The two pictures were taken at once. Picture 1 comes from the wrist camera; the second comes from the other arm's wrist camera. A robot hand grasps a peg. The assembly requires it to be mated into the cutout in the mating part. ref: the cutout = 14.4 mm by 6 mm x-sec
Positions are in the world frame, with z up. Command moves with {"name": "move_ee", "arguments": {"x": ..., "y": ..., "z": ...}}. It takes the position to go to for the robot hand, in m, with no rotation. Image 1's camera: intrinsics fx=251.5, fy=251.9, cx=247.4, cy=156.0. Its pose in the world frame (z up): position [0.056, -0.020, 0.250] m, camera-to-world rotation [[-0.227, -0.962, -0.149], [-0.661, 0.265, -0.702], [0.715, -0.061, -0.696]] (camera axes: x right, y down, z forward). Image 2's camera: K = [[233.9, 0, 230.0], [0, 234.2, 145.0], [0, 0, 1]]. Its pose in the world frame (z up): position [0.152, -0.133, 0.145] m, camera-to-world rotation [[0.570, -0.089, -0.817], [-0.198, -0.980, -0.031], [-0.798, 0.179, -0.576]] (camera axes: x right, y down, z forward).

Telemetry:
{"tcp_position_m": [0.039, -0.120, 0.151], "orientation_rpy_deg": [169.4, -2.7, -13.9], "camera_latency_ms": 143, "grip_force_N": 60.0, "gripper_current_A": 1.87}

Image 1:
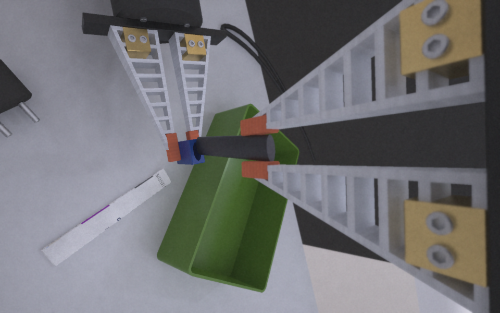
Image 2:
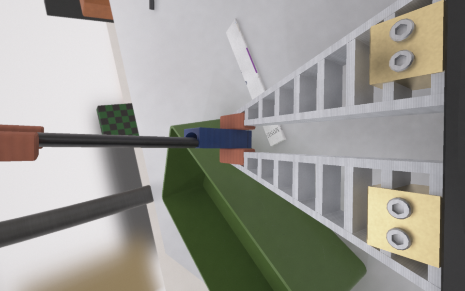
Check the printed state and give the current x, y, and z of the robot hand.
[0.039, -0.120, 0.151]
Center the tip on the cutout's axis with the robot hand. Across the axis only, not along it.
{"name": "move_ee", "arguments": {"x": 0.035, "y": -0.117, "z": 0.150}}
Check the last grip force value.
60.0 N
